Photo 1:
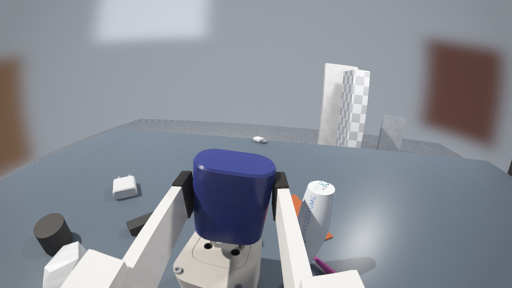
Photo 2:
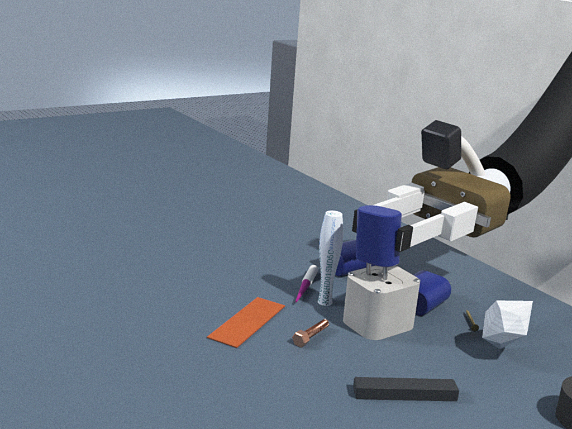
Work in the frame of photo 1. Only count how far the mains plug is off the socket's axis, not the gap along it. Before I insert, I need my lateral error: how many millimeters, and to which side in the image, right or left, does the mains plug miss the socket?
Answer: 4.1 mm, right

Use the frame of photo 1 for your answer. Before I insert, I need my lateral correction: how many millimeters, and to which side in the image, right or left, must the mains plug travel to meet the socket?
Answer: 4.1 mm, left

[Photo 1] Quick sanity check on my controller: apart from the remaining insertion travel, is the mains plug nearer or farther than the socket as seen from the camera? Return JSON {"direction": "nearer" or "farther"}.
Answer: {"direction": "farther"}

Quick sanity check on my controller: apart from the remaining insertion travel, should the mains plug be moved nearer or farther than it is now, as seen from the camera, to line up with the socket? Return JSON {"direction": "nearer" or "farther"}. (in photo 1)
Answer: {"direction": "nearer"}

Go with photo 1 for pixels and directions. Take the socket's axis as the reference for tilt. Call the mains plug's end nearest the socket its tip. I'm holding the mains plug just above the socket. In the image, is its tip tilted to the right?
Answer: No

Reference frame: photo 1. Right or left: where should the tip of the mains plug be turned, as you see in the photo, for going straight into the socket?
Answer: right

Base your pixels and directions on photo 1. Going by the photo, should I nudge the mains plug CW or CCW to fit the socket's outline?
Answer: Nudge it 12° CW.

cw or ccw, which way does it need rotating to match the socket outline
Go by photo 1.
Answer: cw

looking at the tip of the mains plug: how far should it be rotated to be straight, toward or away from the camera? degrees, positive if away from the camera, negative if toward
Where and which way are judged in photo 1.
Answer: -3°
